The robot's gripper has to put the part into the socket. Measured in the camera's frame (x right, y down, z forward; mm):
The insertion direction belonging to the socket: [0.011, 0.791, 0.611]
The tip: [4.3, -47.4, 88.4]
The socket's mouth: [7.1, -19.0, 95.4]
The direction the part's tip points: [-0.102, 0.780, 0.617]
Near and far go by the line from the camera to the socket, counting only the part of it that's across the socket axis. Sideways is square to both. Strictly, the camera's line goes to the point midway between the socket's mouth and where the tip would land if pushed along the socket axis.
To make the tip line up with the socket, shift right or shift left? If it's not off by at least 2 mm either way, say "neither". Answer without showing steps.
right

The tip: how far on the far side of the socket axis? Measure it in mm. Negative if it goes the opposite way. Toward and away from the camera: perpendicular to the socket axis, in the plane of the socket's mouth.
12

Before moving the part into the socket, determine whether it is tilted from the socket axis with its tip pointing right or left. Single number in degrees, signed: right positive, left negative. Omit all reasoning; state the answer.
-6
